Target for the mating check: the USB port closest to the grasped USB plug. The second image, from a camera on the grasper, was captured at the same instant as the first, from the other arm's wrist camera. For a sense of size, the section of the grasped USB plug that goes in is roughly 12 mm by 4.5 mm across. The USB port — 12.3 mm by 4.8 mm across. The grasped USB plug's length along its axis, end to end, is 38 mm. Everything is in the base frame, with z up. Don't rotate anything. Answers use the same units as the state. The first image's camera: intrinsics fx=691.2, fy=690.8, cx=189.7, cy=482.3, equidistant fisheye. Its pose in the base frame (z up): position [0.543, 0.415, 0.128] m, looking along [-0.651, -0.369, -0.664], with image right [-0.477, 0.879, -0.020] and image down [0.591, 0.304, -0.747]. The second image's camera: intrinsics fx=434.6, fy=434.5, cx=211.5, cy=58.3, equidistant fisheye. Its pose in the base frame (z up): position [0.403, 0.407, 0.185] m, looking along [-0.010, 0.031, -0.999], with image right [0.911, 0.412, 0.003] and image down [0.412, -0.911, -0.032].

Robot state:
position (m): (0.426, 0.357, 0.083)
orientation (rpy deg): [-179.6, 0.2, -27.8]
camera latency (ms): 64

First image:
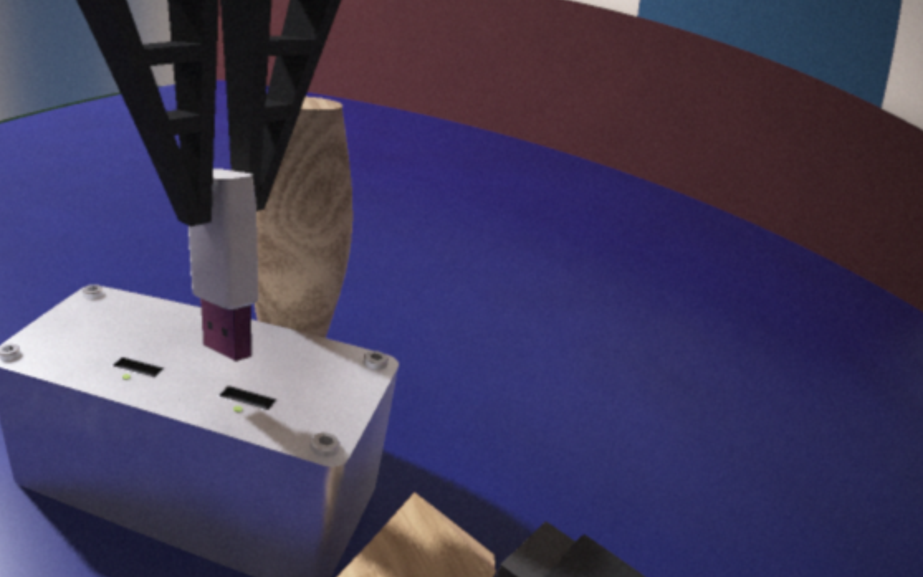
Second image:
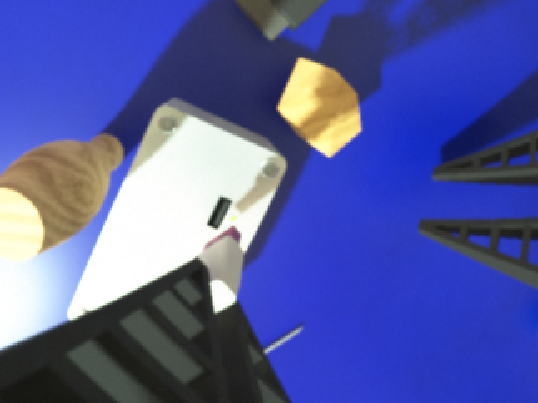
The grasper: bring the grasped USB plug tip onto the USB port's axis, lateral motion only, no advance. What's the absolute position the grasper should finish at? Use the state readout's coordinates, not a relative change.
(0.423, 0.361, 0.083)
